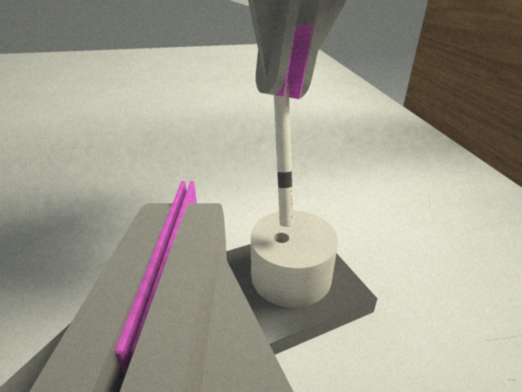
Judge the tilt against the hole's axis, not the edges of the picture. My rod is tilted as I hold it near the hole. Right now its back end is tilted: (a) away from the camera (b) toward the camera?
a
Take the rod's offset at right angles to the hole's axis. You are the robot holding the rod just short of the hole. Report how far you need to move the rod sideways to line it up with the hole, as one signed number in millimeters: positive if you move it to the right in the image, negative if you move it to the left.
-2.3 mm
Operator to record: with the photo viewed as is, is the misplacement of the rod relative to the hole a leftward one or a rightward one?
Rightward
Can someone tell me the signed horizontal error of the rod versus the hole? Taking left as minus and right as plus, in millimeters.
+2.3 mm
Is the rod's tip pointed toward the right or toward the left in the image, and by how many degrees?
Toward the right, 5°
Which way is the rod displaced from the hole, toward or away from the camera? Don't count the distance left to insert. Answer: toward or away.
toward
